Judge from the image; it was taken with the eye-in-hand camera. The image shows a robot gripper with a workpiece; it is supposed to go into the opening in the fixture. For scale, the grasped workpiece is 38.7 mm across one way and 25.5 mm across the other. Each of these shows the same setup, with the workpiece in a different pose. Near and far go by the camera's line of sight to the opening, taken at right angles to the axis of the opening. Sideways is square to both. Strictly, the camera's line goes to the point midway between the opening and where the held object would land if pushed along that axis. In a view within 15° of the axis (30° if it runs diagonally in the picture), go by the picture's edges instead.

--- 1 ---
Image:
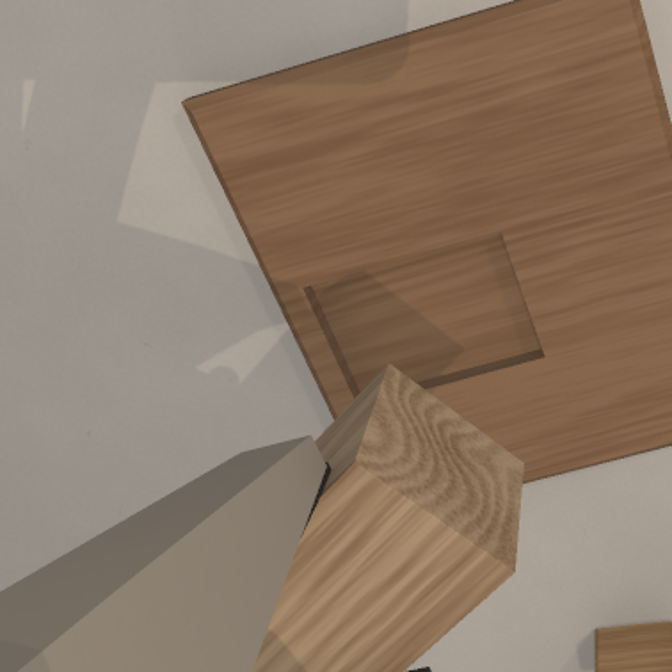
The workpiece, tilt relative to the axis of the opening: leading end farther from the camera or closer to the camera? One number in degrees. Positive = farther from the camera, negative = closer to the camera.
-1.2
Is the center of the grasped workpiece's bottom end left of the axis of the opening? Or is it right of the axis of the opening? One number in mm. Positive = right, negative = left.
1.4
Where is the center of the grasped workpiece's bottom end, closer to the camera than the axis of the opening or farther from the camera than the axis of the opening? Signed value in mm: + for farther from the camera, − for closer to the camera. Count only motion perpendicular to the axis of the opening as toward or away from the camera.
2.2
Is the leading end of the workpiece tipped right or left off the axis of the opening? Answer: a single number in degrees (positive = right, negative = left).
-1.0
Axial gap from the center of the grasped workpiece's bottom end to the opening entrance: 59.0 mm

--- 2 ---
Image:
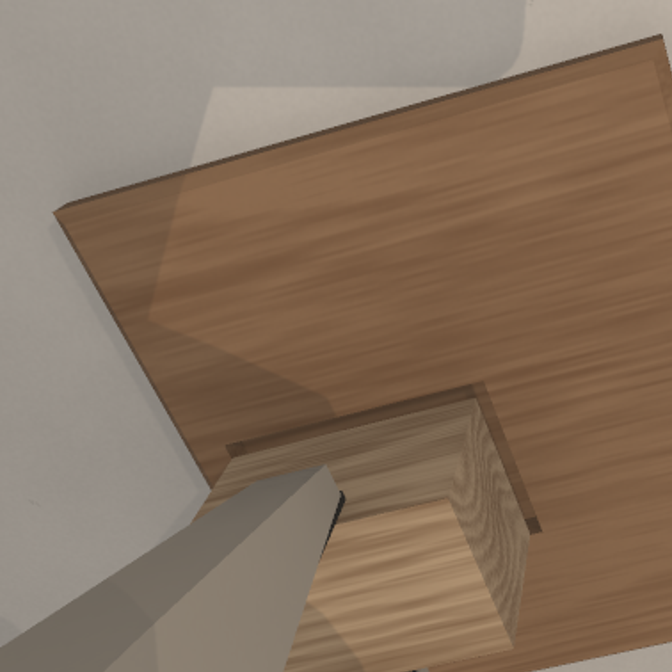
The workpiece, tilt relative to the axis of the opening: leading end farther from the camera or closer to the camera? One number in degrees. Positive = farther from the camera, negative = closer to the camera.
0.0
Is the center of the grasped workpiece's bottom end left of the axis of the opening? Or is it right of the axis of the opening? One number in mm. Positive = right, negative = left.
0.0
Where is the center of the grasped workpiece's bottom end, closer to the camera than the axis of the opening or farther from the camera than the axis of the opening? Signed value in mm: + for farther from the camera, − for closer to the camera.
0.0
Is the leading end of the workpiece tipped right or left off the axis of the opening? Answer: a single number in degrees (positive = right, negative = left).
0.0
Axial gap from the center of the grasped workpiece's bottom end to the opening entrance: 1.9 mm

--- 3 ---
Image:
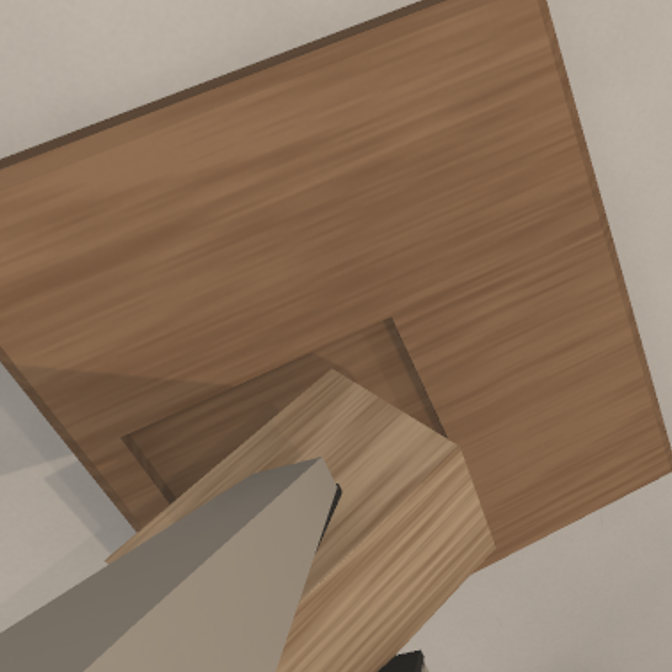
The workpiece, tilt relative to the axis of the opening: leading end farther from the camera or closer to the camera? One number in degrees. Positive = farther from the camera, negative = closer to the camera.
-7.3
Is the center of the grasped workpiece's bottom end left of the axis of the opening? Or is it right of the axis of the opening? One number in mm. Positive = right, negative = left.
-8.1
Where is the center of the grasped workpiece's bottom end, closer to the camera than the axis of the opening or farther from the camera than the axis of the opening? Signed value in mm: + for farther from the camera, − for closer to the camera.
1.6
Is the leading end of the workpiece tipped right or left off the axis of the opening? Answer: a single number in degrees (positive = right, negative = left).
-27.9
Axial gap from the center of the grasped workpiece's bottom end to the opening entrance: 11.2 mm

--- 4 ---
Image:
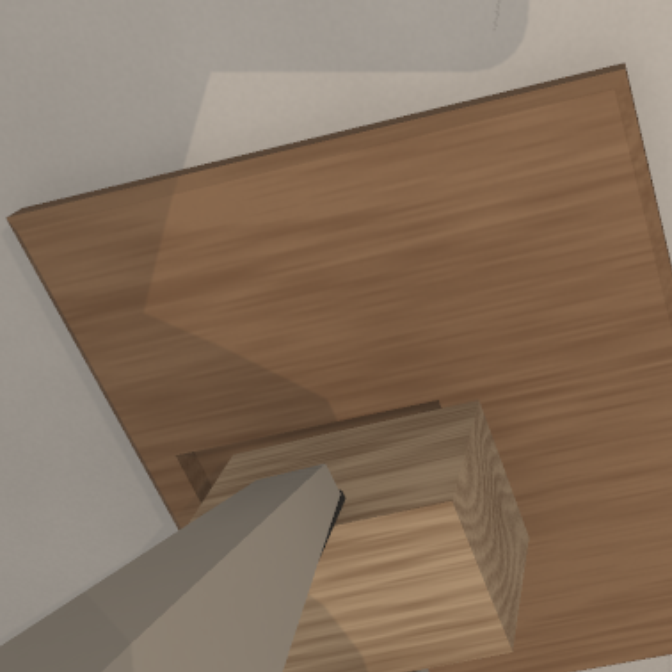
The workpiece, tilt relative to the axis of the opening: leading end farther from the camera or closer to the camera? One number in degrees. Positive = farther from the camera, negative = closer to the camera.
0.0
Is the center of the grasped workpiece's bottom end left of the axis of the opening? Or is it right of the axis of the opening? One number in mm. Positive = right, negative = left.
5.9
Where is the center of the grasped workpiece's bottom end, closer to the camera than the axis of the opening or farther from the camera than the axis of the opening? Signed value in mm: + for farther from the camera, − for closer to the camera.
-4.7
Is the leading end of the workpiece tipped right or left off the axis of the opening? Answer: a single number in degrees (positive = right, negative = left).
0.0
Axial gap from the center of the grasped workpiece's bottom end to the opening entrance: 0.4 mm

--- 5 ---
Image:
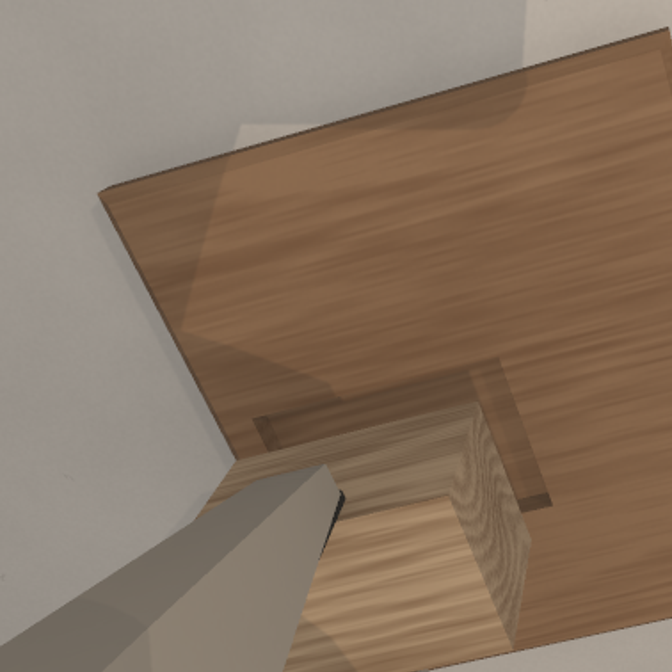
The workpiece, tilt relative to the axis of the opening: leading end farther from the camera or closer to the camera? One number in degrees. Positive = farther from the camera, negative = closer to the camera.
0.0
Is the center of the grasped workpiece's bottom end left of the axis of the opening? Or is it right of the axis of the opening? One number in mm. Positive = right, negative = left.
-0.5
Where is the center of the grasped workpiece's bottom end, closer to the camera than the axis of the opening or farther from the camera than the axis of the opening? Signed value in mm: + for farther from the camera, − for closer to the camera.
0.9
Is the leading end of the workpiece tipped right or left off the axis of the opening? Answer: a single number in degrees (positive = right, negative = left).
0.0
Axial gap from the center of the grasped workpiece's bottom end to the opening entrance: 10.3 mm

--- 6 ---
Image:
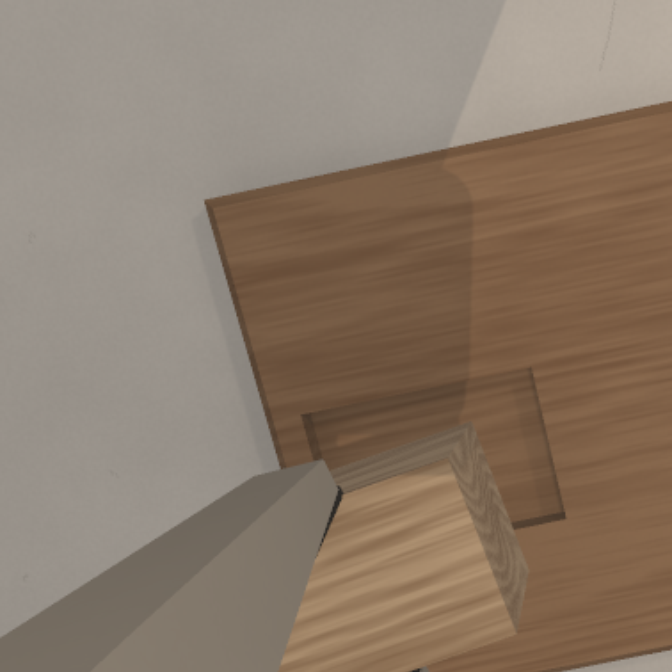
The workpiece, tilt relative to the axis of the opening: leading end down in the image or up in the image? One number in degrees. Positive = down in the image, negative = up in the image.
2.1
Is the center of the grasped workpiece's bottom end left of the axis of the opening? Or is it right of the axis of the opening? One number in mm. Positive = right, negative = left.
-3.9
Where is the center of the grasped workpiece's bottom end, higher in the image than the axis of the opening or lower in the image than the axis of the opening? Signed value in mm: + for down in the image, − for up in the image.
4.9
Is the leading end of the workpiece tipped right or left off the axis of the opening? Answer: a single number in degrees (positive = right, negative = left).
-1.7
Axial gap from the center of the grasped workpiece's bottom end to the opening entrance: 23.2 mm

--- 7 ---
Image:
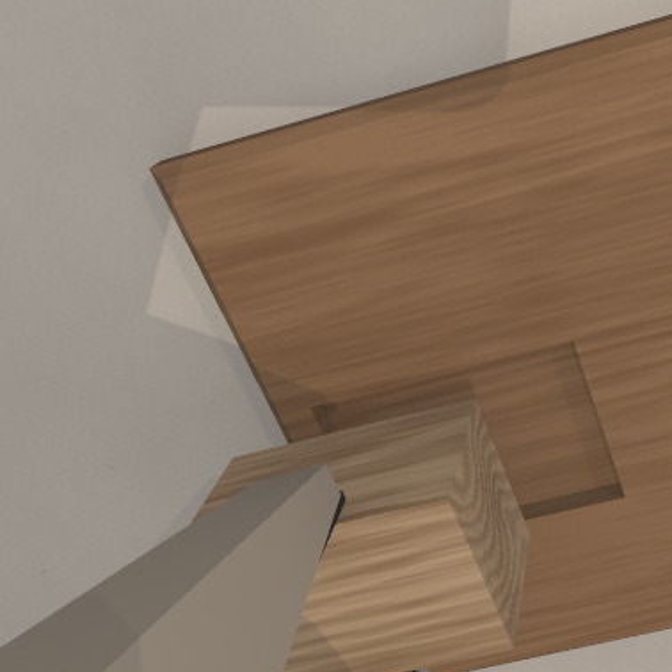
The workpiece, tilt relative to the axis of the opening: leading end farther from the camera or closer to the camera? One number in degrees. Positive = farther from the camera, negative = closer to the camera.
-0.4
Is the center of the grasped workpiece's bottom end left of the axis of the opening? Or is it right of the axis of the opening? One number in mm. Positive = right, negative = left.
-10.5
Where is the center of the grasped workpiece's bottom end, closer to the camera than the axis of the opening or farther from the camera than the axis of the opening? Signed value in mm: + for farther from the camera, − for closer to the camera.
9.7
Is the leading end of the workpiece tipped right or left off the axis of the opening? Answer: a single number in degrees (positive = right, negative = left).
-0.4
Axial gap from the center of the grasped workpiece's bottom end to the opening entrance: 4.0 mm
